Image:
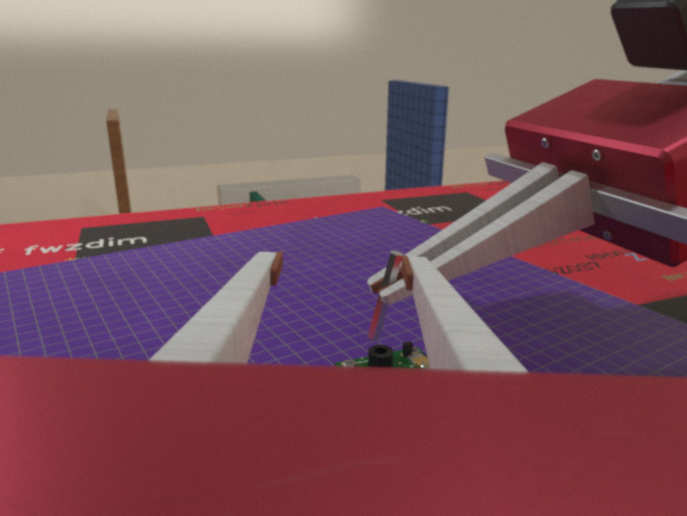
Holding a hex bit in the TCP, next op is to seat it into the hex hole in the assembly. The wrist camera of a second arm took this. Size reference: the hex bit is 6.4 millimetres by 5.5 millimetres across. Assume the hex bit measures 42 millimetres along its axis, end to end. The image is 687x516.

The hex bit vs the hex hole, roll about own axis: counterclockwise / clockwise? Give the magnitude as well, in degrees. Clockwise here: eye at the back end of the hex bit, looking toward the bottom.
Can't tell exactly from this view: probably between 27° clockwise and 7° counterclockwise. A closer look or another angle would help.

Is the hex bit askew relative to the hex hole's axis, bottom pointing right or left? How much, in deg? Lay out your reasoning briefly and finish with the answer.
Bottom at (373, 338)
30 mm back along its center line: (390, 277)
If it were straight, that would be at (374, 277)
The difference has a component of 15.3 px right
At about 2.27 px/mm, that's 15.3 / 2.27 = 6.7 mm
Its back end leans asin(6.7 / 30) = 13° that way, so its bottom points left
Answer: 13° left

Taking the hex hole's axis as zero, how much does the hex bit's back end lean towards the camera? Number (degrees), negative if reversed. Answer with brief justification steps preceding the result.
If it were straight, the hex bit would be seen about 61° from end-on
It's seen about 68° from end-on
Its back end leans 68 - 61 = 7° away from the camera, so its bottom points towards the camera
Answer: -7

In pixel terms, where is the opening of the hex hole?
(380, 350)

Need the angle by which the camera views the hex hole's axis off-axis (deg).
60

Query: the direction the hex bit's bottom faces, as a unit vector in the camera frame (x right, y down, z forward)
[-0.24, 0.94, 0.25]

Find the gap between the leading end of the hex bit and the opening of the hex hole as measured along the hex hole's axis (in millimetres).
7.2

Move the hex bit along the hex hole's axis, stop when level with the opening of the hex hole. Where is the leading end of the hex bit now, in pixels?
(372, 352)

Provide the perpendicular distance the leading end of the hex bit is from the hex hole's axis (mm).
4.0
